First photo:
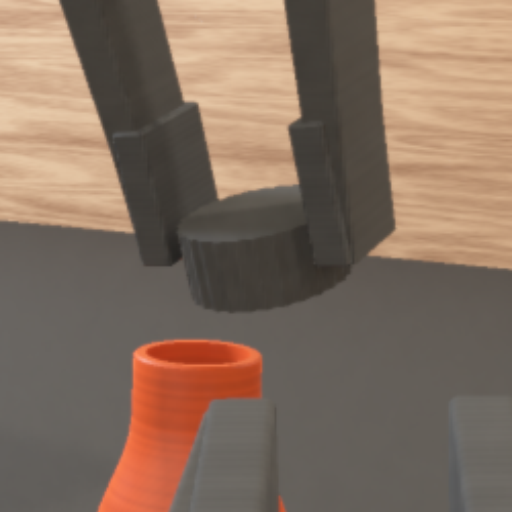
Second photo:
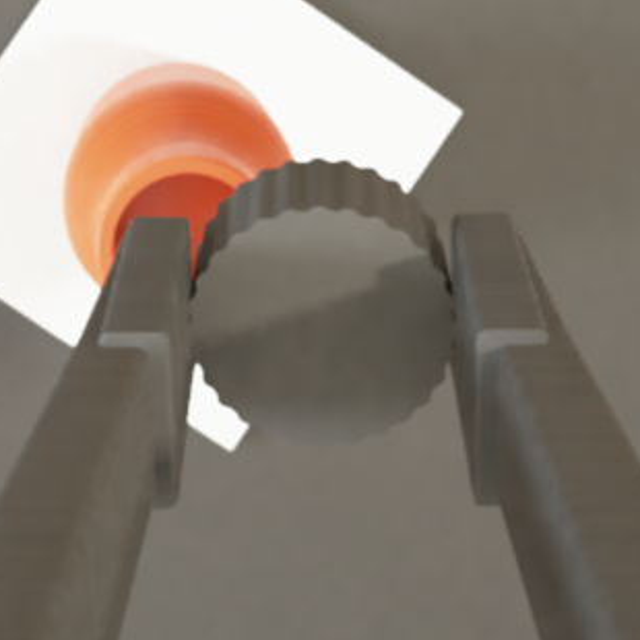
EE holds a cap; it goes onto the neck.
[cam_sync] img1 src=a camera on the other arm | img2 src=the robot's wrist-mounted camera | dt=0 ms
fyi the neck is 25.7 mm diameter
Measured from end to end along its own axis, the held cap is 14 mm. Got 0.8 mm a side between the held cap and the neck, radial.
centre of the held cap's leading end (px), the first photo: [272, 279]
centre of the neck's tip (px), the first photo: [198, 353]
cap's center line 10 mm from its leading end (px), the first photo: [262, 231]
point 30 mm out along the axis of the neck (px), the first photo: [203, 204]
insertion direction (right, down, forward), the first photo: [-0.04, 1.00, 0.07]
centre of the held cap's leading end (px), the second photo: [320, 271]
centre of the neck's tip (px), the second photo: [188, 248]
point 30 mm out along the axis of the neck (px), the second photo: [194, 303]
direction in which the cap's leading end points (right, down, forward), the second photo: [0.04, -0.28, 0.96]
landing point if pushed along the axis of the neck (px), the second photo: [306, 243]
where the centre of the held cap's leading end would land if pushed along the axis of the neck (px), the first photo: [268, 365]
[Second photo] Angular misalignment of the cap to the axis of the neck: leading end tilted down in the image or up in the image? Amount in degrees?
up, 15 degrees
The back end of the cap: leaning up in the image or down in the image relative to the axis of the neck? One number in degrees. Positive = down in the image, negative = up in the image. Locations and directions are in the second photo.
15
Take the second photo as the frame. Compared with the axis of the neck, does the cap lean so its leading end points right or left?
right
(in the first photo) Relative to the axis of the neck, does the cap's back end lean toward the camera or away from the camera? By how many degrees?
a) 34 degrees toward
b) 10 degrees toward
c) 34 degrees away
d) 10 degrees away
b
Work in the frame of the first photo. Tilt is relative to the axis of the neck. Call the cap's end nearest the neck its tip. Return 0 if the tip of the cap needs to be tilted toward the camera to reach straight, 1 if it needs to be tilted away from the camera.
0
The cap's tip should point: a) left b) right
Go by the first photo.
a
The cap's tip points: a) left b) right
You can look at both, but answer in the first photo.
b
